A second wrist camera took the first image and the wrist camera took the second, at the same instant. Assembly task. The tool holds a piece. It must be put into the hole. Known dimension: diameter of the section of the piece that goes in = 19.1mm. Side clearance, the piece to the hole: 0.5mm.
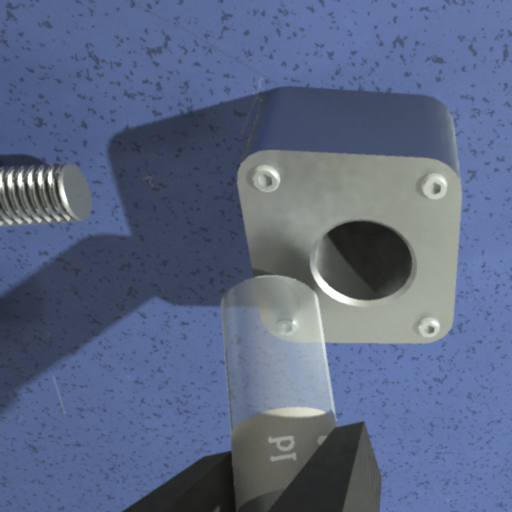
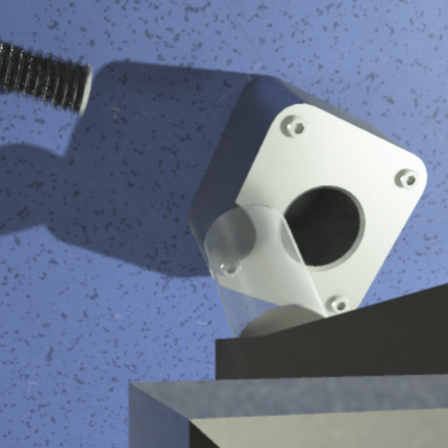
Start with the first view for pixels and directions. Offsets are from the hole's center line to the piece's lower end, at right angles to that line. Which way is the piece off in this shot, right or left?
It's off to the left.
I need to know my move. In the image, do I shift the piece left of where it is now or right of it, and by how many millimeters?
Right of it, 17.7 mm
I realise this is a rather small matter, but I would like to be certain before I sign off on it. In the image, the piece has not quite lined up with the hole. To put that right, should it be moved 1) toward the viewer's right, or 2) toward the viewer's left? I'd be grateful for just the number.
1
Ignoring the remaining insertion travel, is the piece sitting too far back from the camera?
Yes.
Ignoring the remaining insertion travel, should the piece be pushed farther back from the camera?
No.
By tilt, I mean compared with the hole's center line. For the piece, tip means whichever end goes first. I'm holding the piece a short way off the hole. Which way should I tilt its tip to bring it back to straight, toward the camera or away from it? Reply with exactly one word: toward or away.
away
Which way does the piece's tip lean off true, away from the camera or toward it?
Toward
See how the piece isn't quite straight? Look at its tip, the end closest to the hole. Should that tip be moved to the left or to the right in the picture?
Right
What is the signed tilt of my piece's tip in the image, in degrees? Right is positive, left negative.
-13°
